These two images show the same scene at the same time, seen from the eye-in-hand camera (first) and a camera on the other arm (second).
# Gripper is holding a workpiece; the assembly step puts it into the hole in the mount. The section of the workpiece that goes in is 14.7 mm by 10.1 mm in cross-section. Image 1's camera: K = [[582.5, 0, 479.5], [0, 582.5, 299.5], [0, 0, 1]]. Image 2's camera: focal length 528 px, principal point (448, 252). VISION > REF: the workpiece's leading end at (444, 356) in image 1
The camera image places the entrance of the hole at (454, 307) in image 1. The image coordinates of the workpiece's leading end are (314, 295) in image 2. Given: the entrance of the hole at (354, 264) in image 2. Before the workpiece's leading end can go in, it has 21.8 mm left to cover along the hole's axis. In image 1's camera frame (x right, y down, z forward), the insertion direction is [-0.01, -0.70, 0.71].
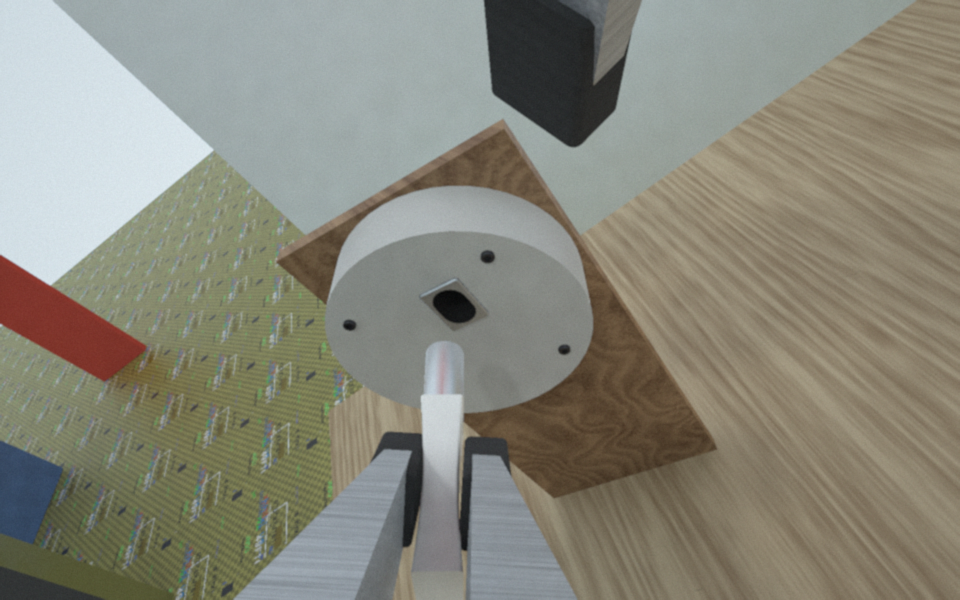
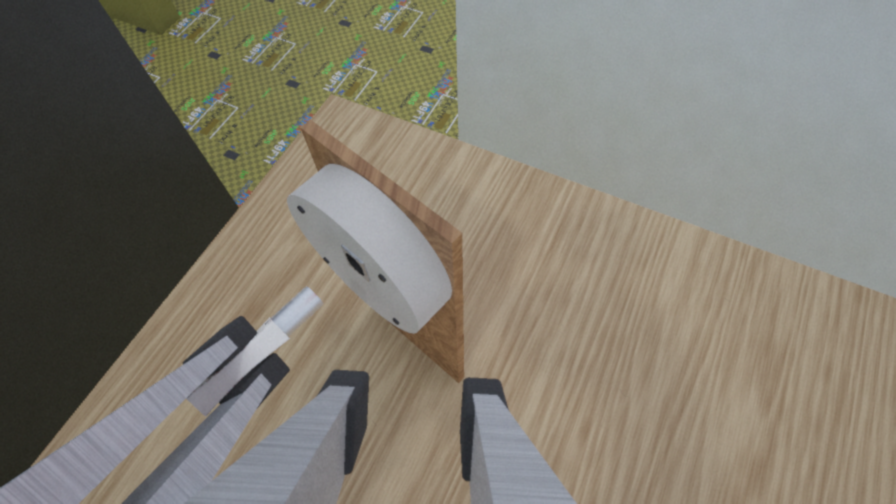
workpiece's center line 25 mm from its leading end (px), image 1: (442, 438)
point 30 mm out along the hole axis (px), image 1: (452, 386)
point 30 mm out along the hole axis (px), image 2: (302, 312)
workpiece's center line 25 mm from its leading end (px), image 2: (268, 337)
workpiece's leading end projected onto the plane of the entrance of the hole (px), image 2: (352, 260)
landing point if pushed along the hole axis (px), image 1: (447, 301)
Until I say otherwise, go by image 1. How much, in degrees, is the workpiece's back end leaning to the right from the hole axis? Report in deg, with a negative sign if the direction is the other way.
0
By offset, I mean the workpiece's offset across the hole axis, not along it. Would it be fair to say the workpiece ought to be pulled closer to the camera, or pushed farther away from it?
pushed
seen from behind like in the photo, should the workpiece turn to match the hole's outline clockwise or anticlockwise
anticlockwise
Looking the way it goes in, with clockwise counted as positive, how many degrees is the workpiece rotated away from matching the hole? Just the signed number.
+33
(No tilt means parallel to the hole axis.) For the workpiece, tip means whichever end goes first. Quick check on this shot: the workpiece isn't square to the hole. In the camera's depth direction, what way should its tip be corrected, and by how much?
Away from the camera, 3°
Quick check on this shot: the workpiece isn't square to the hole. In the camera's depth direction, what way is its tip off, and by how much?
Toward the camera, 3°
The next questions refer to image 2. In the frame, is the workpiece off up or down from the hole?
up
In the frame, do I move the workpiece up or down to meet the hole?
down
